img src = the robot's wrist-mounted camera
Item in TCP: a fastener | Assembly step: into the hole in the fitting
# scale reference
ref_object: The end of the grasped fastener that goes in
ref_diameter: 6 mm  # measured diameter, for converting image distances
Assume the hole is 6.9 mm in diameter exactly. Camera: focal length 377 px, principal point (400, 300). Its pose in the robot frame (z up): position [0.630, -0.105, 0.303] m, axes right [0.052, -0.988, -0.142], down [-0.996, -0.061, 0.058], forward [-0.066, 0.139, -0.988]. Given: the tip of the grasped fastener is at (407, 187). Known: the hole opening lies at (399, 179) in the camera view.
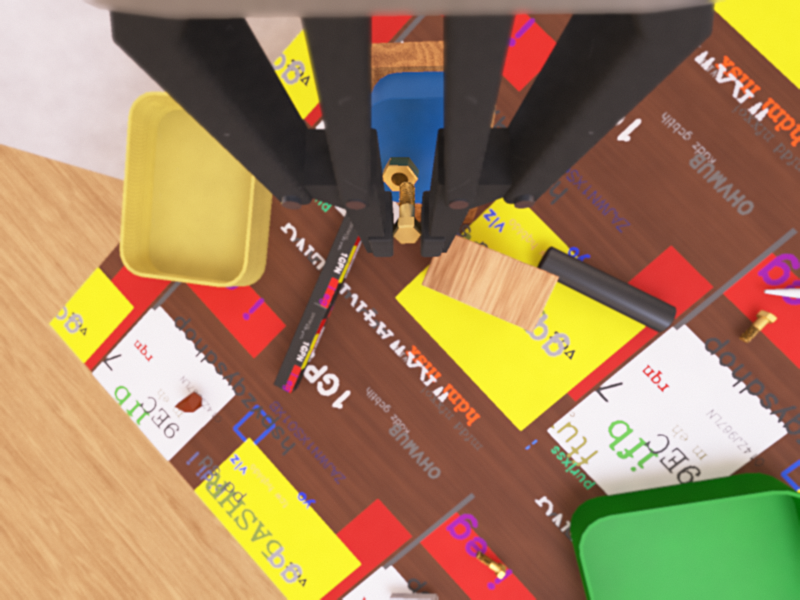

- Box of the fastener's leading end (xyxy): [399, 181, 414, 193]
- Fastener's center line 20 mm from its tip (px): (407, 227)
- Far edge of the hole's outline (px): (398, 186)
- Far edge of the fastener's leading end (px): (406, 193)
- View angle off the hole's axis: 42°
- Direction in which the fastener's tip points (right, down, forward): [0.01, -0.86, 0.51]
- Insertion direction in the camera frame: [0.12, -0.85, 0.51]
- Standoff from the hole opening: 5.5 mm
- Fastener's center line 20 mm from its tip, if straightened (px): (400, 226)
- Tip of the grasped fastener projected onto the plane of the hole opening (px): (408, 177)
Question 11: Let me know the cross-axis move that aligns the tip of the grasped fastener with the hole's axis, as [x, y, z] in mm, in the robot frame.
[-0.6, 3.7, -0.8]
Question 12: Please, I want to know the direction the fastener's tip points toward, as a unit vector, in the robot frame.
[0.82, 0.11, -0.56]
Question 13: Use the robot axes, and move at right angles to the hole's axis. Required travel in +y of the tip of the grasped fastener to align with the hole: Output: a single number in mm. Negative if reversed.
+3.7
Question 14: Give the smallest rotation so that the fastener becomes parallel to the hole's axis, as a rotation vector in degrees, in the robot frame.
[-4, 1, -5]
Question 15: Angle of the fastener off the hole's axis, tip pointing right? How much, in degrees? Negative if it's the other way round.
-6
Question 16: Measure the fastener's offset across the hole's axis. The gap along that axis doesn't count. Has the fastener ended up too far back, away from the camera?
No
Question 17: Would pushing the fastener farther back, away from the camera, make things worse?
No
